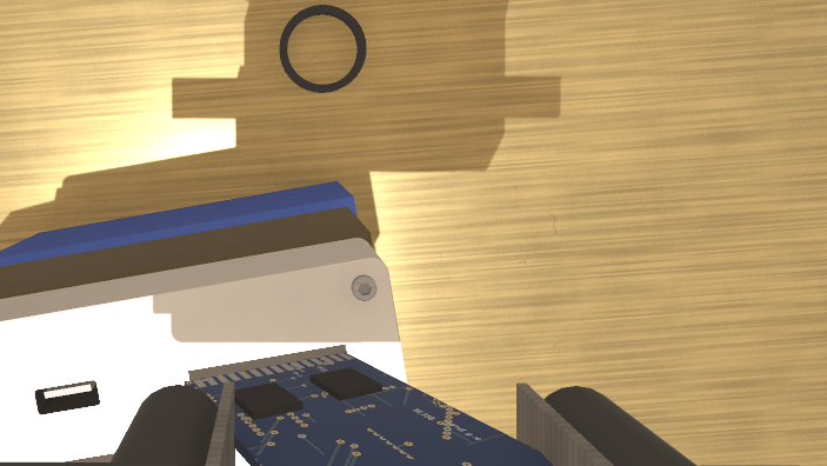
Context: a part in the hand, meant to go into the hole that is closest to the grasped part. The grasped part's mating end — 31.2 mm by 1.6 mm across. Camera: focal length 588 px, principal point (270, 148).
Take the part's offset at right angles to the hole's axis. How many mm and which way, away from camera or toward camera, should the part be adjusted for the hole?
4.7 mm away from the camera.
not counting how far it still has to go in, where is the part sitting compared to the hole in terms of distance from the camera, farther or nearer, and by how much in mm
nearer, 4.7 mm
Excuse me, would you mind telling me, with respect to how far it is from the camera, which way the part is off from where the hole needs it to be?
Too near the camera
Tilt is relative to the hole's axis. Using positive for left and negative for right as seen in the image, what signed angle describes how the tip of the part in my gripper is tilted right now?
25.9°
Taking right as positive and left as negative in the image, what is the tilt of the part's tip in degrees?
-25.9°
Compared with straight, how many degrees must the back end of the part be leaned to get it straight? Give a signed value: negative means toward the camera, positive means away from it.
+5.1°
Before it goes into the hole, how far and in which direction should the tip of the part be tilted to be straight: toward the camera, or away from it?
5.1° toward the camera
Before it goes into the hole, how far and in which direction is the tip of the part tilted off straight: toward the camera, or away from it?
5.1° away from the camera
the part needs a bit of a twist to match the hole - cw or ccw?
ccw
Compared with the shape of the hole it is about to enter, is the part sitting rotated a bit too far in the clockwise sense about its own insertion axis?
Yes
